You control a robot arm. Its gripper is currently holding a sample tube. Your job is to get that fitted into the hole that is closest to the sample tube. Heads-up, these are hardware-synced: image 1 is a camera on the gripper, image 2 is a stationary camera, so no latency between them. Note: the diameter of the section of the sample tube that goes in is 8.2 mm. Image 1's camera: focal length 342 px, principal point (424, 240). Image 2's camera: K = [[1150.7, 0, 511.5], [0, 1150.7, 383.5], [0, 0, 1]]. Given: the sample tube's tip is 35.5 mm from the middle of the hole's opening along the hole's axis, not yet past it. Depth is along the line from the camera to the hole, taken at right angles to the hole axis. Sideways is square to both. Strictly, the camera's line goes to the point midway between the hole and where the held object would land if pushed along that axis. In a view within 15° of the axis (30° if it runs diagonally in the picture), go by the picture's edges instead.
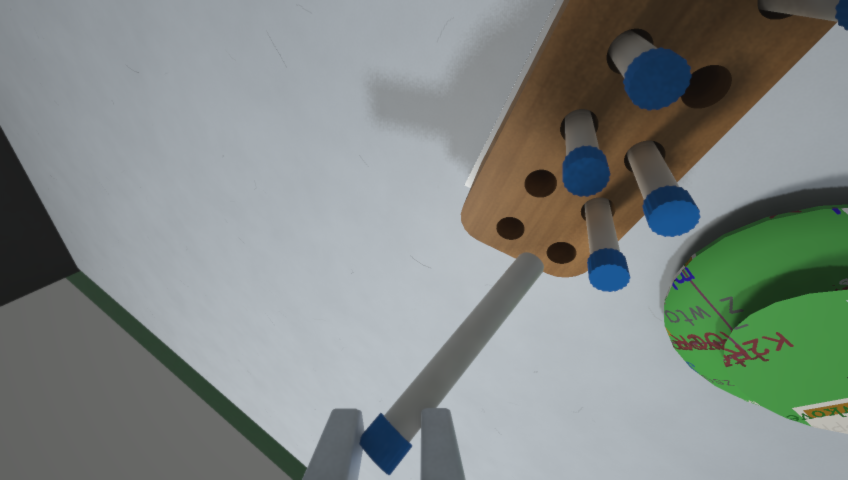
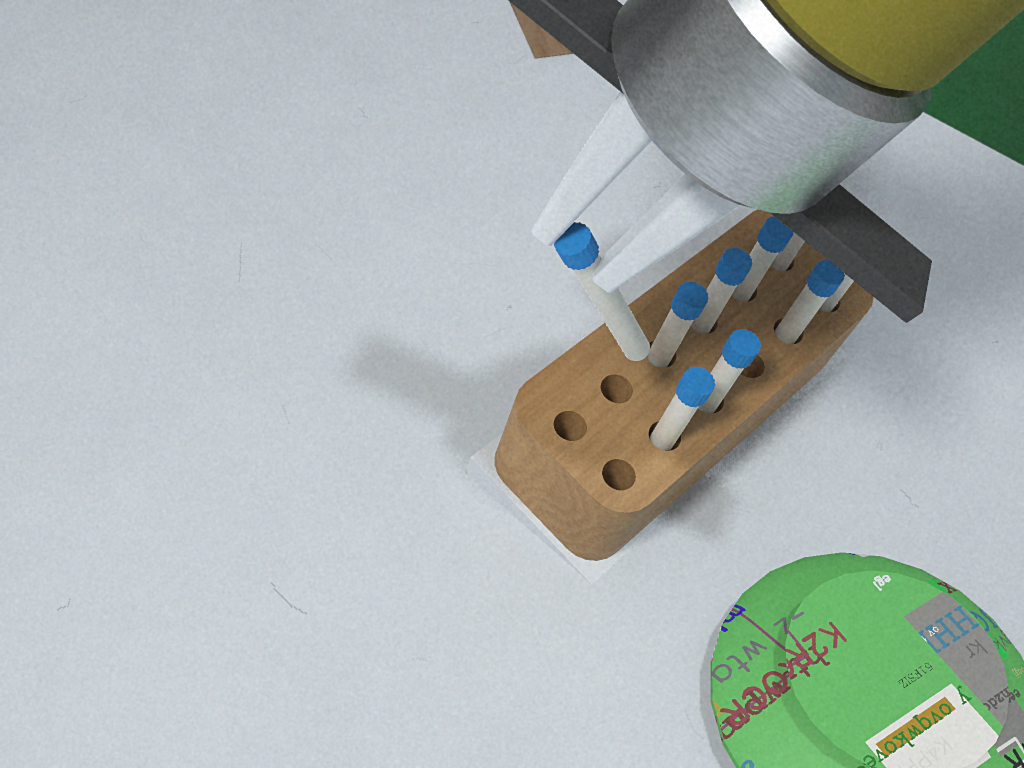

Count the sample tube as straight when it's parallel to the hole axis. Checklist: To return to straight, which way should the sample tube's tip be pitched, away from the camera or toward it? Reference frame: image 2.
The tip should be pitched 18° toward the camera.

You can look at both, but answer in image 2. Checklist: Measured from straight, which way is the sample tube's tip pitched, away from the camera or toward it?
The tip is pitched 18° away from the camera.

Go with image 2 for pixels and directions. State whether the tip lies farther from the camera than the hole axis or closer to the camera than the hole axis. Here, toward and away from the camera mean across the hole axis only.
Closer

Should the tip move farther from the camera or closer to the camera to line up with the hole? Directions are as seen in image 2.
Farther

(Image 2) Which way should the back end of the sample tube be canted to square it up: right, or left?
It should be canted right.

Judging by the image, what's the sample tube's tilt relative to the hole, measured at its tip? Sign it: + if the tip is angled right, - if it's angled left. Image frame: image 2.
26°
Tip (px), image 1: (532, 261)
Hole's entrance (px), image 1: (540, 183)
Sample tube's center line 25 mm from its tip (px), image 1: (481, 324)
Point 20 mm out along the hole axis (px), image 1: (537, 212)
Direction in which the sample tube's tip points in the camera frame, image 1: [0.66, -0.65, 0.37]
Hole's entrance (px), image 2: (616, 388)
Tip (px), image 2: (637, 350)
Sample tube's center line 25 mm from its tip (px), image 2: (615, 311)
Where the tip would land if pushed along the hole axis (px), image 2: (609, 405)
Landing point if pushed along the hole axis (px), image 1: (537, 201)

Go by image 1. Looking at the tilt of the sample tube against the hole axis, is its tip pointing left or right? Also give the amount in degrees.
27 degrees right

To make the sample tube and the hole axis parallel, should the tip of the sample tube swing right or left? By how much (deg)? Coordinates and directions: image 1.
27 degrees left
